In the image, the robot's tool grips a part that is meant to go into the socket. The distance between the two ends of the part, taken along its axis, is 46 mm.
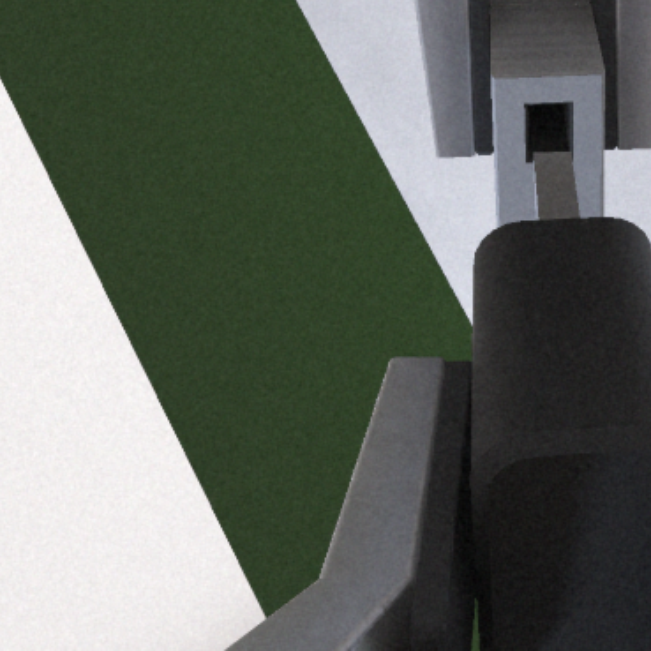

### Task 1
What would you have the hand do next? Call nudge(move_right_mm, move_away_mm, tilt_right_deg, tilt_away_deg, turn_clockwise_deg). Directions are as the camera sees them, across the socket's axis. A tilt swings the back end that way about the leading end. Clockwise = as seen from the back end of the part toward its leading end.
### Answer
nudge(0.1, 0.0, 0, 0, 0)

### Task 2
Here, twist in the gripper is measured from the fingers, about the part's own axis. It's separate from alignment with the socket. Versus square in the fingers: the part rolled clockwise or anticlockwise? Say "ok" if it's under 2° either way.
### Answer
ok

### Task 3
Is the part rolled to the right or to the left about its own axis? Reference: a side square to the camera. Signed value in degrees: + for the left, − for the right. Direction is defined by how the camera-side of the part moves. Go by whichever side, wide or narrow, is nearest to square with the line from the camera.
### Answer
-3.8

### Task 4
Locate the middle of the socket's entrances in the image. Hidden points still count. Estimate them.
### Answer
(550, 213)

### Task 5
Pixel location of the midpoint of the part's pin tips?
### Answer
(553, 259)

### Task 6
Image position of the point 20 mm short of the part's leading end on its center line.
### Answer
(565, 384)

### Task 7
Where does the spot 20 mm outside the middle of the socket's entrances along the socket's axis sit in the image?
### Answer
(560, 322)

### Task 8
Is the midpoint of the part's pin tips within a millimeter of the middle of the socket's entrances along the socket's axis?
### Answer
no

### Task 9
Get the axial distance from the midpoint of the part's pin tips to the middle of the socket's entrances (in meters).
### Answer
0.009

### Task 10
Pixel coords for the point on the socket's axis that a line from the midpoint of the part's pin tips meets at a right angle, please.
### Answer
(554, 259)

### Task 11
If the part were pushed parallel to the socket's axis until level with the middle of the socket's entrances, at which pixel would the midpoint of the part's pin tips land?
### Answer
(549, 213)
